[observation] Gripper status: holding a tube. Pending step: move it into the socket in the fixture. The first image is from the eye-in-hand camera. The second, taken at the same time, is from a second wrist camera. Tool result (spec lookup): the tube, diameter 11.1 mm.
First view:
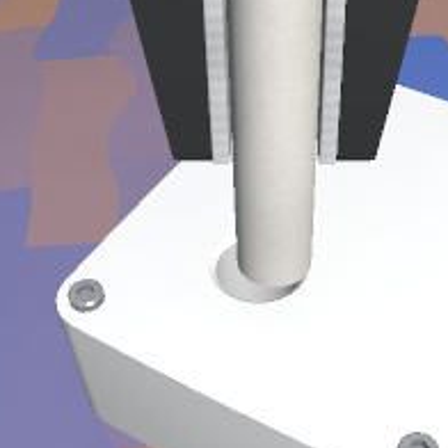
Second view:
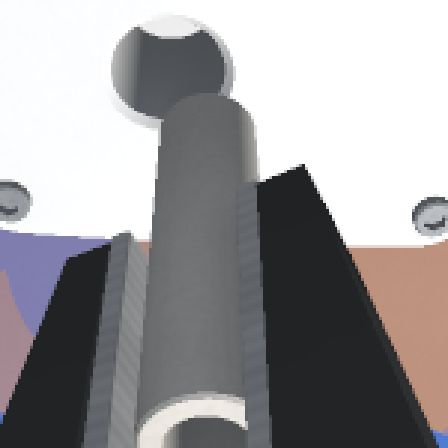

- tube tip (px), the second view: (207, 134)
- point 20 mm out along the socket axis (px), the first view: (257, 170)
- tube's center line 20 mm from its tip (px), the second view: (207, 233)
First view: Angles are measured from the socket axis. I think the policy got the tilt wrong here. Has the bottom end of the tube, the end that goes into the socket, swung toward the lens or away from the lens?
toward
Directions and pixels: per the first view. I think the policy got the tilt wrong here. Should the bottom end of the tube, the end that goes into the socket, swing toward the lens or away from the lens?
away
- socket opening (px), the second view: (167, 74)
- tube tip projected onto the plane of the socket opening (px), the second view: (207, 103)
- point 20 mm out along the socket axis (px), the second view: (163, 163)
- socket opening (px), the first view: (258, 264)
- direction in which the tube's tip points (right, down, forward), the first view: [0.00, 0.73, 0.69]
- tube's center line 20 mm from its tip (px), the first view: (274, 153)
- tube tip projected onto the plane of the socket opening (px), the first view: (274, 291)
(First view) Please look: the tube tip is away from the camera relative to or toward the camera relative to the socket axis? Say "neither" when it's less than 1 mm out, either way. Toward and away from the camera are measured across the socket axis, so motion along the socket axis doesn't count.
toward
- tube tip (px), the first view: (274, 259)
